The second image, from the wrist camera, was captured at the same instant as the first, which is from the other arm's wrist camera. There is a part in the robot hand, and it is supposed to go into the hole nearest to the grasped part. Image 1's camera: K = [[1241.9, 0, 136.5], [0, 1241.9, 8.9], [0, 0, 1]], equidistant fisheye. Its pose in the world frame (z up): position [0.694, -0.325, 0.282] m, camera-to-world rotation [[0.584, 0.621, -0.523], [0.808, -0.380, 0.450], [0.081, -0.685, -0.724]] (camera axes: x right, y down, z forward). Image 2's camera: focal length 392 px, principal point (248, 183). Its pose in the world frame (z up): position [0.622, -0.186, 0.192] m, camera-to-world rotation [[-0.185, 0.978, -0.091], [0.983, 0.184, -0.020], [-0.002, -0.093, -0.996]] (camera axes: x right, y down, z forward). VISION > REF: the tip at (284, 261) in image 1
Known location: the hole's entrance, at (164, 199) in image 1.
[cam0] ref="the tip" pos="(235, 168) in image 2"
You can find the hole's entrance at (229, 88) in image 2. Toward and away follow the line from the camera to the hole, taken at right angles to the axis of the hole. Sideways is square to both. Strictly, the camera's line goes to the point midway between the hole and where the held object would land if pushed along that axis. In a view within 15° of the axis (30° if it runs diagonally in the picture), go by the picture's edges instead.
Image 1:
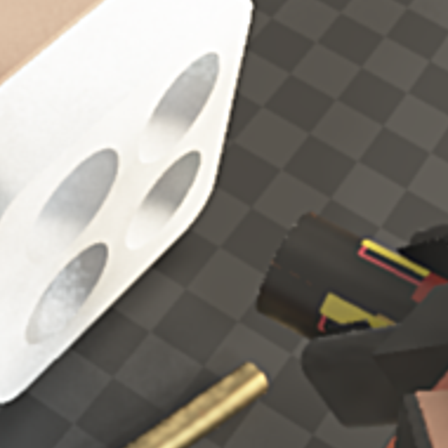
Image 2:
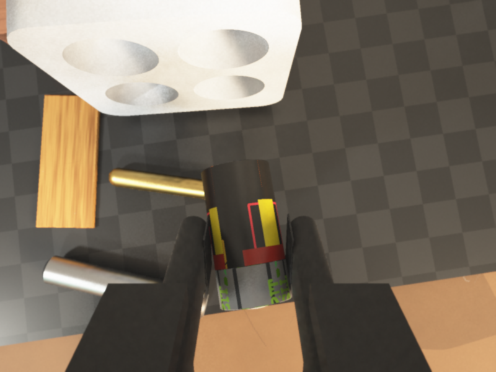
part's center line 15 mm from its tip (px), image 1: (341, 291)
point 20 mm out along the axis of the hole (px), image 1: (230, 246)
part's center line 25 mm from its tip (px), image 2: (245, 233)
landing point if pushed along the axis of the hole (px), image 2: (228, 81)
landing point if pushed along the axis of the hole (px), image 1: (168, 180)

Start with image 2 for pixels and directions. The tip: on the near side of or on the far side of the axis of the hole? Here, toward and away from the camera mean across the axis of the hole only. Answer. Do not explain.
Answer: near side

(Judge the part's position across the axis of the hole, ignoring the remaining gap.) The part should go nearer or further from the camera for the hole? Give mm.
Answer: Further, 7.8 mm.

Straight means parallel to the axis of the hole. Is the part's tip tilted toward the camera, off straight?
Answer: No.

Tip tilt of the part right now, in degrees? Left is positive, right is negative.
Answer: +5°

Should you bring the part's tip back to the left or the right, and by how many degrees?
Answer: The right, 5°
